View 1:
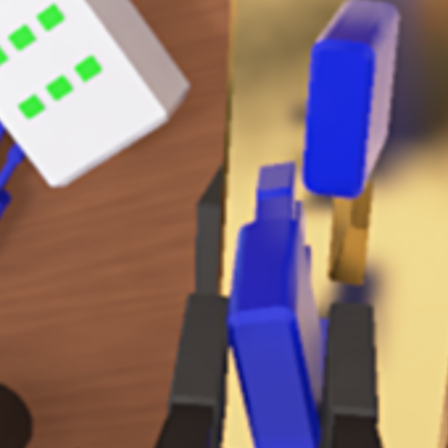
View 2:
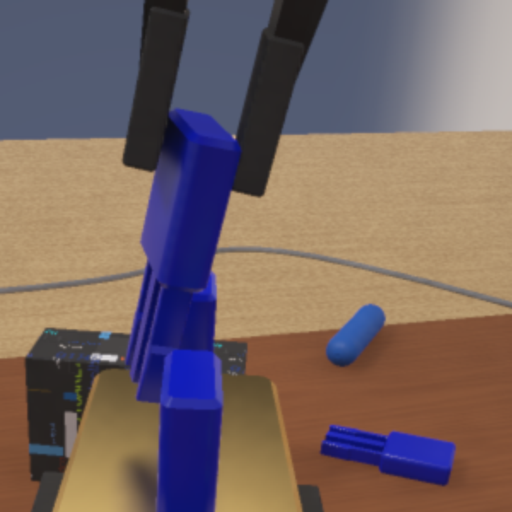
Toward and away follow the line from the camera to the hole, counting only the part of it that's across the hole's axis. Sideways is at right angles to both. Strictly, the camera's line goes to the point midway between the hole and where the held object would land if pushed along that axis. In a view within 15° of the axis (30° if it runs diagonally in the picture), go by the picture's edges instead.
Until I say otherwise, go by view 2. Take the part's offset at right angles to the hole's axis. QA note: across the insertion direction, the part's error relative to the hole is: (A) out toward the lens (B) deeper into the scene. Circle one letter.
B

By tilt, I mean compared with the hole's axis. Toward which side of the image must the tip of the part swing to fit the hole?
Right

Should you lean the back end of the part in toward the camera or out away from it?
away

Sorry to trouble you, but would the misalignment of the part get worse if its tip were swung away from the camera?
Yes

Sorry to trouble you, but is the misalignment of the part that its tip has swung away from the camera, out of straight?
Yes

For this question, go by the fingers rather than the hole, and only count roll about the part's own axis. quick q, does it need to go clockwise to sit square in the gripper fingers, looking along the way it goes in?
yes

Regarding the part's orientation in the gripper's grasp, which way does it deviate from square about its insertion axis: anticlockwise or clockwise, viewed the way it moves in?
Anticlockwise

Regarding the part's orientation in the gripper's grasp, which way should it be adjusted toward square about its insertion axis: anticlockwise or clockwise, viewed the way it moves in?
Clockwise

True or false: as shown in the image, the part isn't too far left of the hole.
False

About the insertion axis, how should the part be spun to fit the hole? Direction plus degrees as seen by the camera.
CW 13°

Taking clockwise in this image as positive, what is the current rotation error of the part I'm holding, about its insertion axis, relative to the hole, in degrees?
-13°
